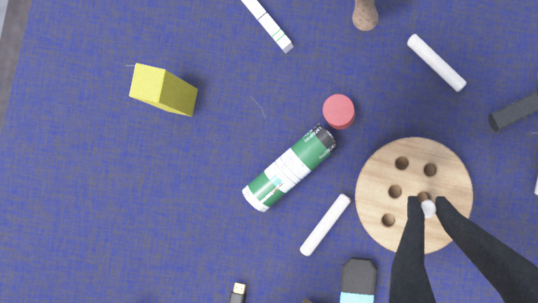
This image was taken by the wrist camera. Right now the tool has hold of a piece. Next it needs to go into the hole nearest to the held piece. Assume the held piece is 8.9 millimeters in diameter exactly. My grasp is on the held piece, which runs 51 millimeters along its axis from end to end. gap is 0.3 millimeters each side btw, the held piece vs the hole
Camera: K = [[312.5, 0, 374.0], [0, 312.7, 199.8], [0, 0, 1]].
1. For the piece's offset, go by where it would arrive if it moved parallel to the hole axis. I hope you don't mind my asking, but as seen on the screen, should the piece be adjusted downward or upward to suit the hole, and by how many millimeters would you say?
Upward, 5.3 mm

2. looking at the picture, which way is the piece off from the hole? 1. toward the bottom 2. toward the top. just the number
1

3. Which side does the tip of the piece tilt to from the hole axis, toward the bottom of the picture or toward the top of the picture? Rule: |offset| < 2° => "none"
none

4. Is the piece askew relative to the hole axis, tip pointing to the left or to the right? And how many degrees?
Right, 10°

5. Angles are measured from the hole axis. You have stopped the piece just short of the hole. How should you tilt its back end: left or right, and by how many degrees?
Right, 10°
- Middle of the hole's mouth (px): (423, 198)
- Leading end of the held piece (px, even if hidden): (427, 206)
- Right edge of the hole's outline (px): (430, 198)
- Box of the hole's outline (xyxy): [416, 191, 430, 205]
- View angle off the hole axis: 9°
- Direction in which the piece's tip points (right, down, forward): [0.17, -0.02, 0.99]

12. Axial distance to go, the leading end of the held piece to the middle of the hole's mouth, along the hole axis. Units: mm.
Can't tell exactly from nearly end-on: about 0 to 19 mm. A side view would help.
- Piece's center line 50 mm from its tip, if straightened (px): (444, 209)
